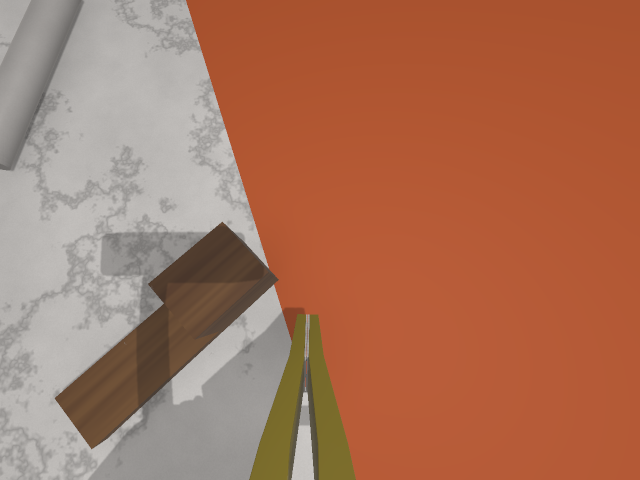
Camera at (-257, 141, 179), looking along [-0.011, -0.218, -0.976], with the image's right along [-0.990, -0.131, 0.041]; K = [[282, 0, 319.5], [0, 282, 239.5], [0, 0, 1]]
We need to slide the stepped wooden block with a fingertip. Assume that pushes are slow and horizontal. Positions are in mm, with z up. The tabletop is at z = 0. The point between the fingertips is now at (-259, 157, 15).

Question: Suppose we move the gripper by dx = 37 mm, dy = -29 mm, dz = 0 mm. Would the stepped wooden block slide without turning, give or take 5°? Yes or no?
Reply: No

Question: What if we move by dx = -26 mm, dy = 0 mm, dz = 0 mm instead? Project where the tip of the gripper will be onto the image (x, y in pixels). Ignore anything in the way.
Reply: (352, 337)

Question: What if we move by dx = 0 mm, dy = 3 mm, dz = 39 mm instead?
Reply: (306, 347)

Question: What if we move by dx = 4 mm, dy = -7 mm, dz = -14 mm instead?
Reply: (302, 316)
